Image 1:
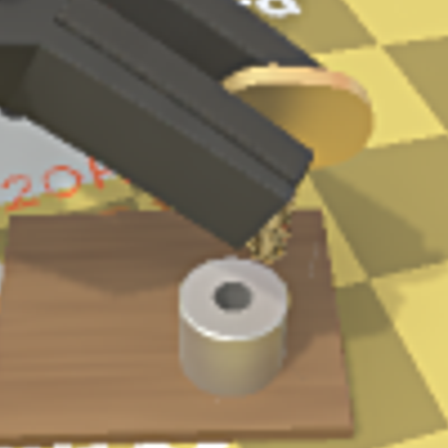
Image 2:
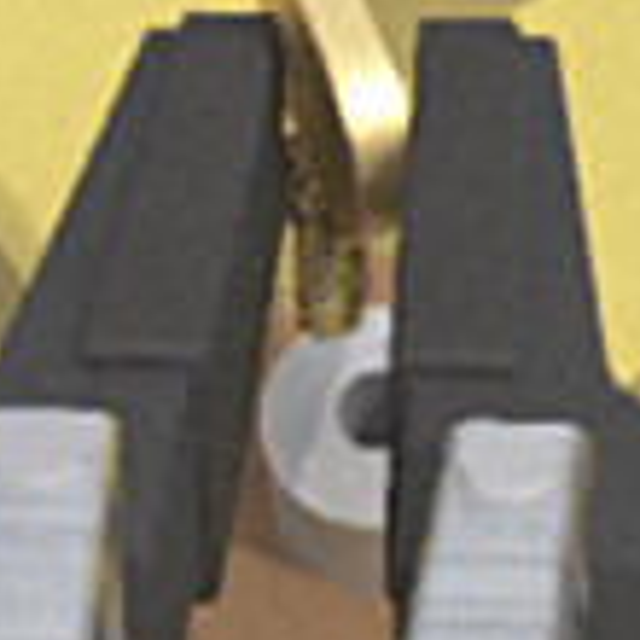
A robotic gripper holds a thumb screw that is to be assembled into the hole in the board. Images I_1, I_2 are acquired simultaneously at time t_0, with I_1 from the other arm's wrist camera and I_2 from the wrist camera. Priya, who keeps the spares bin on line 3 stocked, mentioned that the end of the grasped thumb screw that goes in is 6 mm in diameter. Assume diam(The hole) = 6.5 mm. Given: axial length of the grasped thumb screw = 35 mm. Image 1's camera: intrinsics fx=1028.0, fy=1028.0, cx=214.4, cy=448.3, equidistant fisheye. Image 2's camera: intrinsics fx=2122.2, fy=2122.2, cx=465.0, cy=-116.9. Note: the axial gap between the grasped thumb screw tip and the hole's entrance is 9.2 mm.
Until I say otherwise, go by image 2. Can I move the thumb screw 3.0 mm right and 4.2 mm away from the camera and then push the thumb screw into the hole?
Not yet. That move goes the wrong way. Tilt the thumb screw's rear end 3.3° left and 5.5° towards the camera, pivoting on its lower end. Shift the thumb screw 3.0 mm right and 4.2 mm towards the camera. Then slide it straight in.
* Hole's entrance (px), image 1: (233, 296)
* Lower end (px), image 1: (265, 247)
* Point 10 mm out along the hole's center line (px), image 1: (235, 253)
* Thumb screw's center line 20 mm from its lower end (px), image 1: (284, 156)
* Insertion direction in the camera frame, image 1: [-0.01, 0.55, 0.84]
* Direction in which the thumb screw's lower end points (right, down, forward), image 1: [-0.09, 0.48, 0.87]
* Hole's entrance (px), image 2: (378, 410)
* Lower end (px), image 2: (328, 309)
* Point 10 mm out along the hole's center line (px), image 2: (374, 353)
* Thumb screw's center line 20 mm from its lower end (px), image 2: (329, 147)
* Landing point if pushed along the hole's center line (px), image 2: (333, 362)
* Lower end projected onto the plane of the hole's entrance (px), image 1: (263, 287)
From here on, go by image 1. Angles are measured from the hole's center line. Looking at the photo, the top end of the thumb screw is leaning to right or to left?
right
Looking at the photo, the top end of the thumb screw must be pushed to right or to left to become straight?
left
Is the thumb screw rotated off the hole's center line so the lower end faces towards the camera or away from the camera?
Away
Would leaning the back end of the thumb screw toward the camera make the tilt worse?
Yes
